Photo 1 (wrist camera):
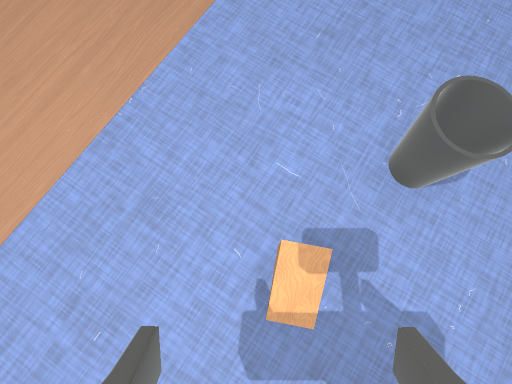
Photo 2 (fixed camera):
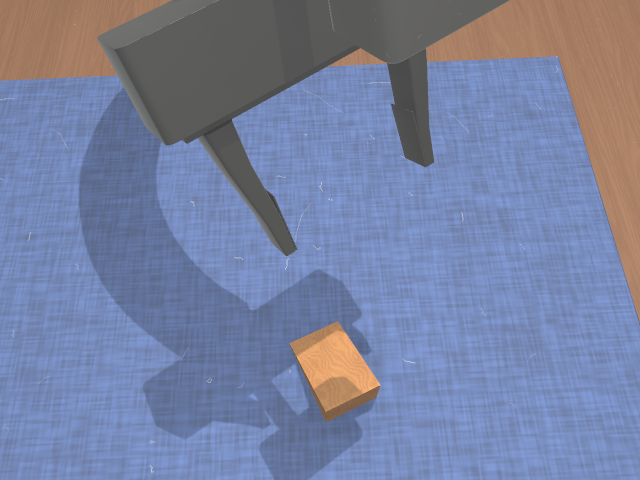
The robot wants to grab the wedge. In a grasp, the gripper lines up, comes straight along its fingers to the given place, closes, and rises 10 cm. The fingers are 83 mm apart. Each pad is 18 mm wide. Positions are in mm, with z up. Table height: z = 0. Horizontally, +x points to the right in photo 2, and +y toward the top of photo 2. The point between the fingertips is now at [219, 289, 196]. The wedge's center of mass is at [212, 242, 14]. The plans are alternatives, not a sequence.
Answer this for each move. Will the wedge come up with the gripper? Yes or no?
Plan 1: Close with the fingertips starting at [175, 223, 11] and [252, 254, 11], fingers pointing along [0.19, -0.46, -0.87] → Yes
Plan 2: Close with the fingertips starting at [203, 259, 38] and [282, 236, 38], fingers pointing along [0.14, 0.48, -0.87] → No
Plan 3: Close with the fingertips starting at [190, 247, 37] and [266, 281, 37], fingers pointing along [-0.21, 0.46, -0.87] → No
